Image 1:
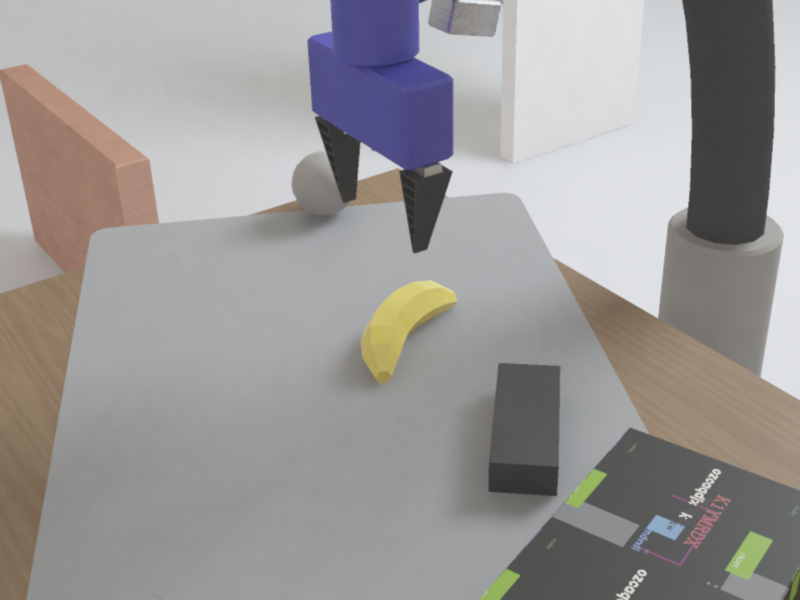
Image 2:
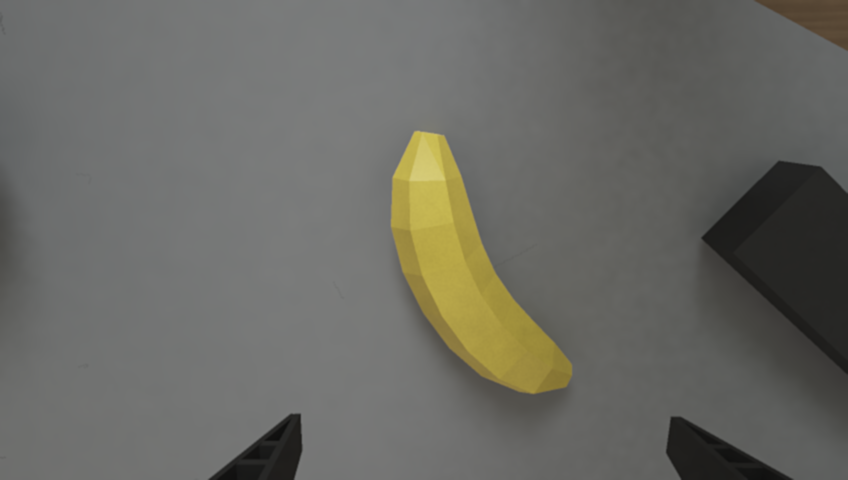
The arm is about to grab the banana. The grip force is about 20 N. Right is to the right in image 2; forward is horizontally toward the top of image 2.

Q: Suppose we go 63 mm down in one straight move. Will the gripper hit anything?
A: No
